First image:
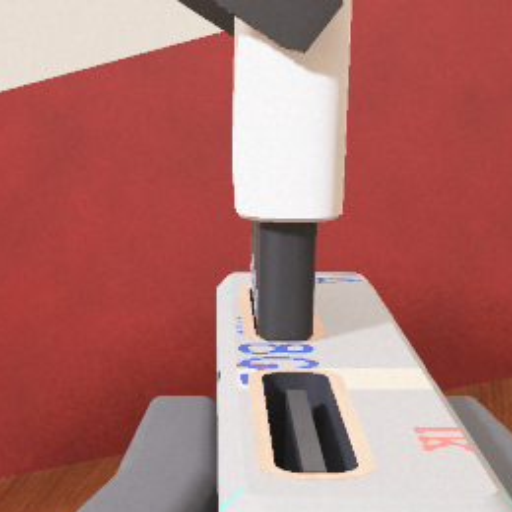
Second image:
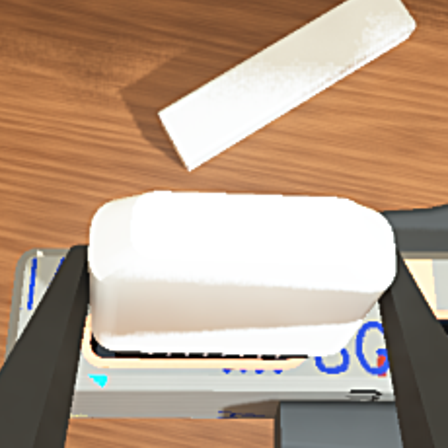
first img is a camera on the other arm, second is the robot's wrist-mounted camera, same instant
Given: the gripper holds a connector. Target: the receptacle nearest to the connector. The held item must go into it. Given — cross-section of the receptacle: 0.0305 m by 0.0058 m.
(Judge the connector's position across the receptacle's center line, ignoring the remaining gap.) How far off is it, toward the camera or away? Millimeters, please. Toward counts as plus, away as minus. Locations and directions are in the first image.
+2.6 mm

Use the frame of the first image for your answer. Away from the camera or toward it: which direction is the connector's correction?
Away from the camera.

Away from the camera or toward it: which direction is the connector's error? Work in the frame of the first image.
Toward the camera.

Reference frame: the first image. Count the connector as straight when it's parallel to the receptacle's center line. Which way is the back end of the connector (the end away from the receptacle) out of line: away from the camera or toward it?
Toward it

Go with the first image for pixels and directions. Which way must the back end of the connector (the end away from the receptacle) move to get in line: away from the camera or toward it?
Away from the camera

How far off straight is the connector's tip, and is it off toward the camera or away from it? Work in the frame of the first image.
4°, away from the camera
